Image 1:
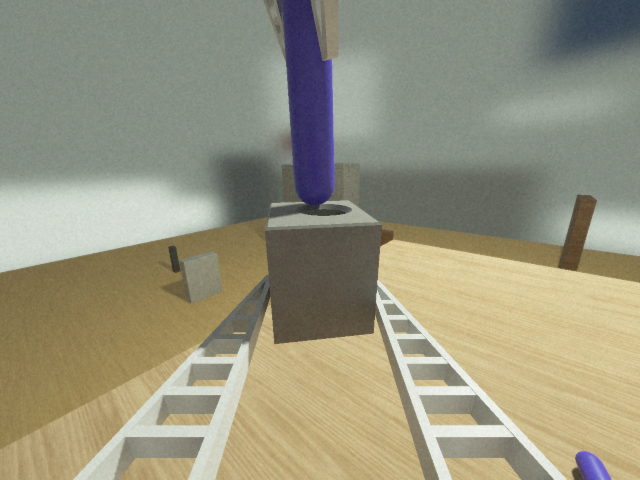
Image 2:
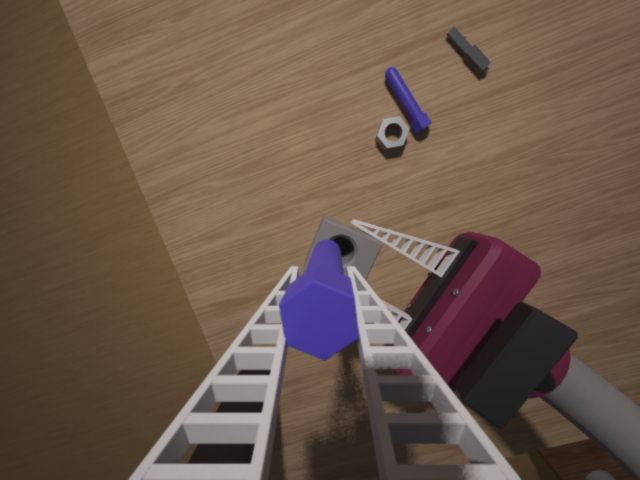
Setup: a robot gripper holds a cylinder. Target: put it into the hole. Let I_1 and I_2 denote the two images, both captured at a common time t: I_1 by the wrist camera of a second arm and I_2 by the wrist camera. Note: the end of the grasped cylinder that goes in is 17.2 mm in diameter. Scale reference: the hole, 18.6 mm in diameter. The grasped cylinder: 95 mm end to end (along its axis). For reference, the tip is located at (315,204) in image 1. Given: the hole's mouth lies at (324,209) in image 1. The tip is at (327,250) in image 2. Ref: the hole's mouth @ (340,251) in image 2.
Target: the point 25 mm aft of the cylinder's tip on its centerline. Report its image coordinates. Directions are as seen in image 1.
(312,143)

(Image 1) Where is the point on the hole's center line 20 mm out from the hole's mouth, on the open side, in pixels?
(324,157)

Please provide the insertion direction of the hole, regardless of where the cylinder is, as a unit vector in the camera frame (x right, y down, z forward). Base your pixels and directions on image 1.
[0.01, 0.94, 0.33]

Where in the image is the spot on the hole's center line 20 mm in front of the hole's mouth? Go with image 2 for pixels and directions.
(343,259)

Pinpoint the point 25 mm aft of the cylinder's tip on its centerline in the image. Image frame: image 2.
(326,260)

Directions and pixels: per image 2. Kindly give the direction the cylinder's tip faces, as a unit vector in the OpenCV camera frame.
[0.05, -0.17, 0.98]

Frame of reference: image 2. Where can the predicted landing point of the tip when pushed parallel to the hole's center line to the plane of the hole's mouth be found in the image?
(327,250)

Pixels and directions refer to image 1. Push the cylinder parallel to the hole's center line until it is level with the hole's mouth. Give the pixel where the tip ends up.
(315,205)

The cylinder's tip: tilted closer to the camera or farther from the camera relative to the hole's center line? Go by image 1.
Closer

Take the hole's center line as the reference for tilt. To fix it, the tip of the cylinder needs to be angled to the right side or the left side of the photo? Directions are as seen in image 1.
It needs to be angled to the left side.

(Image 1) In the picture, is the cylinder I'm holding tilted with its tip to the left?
No

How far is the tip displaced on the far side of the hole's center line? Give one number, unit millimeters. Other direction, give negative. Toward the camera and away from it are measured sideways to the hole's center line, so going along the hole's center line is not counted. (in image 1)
8

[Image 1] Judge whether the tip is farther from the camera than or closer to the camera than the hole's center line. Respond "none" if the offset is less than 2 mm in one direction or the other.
Farther

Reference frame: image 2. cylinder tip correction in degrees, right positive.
-3

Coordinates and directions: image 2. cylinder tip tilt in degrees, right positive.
3

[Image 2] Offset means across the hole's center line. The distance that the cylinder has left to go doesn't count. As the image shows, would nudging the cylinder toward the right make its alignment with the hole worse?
No

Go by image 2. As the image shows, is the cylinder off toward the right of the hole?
No
